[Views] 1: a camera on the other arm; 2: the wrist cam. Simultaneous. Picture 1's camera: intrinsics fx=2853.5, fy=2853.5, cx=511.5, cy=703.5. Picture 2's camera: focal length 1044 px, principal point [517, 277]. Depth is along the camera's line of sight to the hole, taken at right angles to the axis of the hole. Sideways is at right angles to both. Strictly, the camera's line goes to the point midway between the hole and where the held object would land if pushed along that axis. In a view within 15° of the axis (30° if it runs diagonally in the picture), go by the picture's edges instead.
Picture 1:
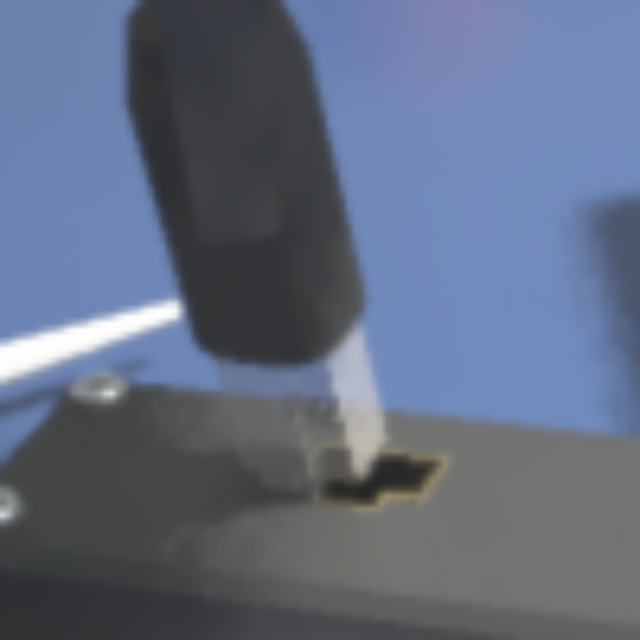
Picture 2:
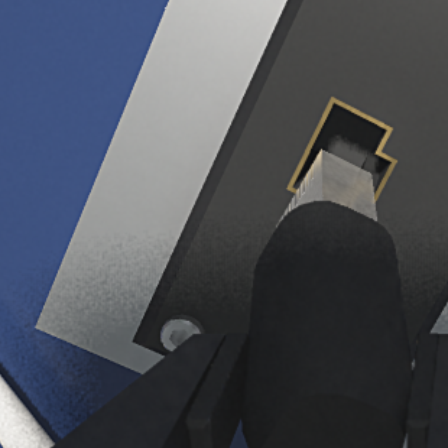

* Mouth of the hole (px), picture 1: [369, 472]
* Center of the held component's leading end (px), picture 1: [315, 454]
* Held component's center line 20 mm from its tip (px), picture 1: [269, 275]
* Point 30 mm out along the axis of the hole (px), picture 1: [336, 165]
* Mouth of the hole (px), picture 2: [339, 158]
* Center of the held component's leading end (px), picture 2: [323, 199]
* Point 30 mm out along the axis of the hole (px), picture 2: [296, 261]
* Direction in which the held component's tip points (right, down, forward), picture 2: [-0.17, -0.52, 0.84]
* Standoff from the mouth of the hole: 1.5 mm
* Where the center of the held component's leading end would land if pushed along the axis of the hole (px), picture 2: [325, 195]
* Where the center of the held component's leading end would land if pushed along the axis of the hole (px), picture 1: [316, 468]
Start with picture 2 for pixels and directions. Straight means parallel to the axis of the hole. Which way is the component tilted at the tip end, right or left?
Left
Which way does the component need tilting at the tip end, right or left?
Right
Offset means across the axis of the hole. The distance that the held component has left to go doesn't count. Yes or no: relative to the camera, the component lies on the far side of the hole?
Yes
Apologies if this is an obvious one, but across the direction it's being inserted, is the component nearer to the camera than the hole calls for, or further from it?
further
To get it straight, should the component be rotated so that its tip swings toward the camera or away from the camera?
Away from the camera
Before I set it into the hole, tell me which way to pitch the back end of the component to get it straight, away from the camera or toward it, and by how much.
Toward the camera by 2°
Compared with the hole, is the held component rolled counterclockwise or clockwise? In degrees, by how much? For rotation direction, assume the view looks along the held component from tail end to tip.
Clockwise, 3°
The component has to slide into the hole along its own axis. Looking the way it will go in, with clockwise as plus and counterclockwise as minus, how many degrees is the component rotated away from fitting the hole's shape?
+3°
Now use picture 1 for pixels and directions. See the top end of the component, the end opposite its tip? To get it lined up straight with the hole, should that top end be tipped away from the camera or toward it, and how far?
Away from the camera, 9 degrees.
